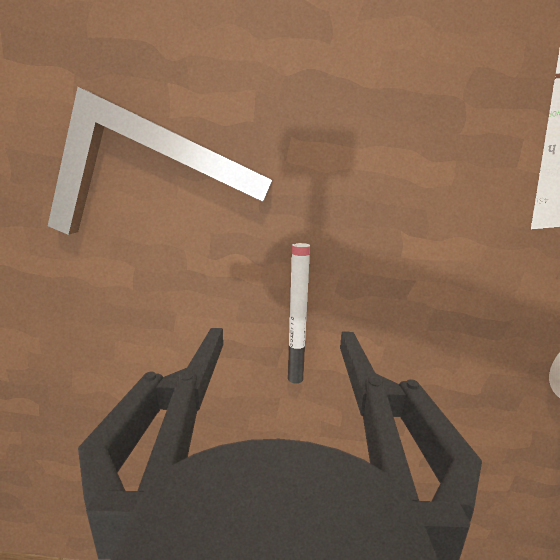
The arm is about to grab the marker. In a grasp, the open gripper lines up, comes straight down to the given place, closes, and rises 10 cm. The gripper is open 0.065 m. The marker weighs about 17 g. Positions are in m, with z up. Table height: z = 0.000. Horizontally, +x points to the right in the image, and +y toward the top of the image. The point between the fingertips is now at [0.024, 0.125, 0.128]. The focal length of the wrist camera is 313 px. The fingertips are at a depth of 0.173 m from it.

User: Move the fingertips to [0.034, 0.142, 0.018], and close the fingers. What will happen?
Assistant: The fingers miss it, and close on air.

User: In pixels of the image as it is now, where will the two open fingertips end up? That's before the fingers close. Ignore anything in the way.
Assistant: [257, 257] and [332, 259]

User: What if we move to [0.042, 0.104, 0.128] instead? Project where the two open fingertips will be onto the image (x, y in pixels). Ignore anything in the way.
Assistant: [255, 368] and [369, 372]

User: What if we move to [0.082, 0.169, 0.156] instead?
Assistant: [341, 277] and [497, 281]
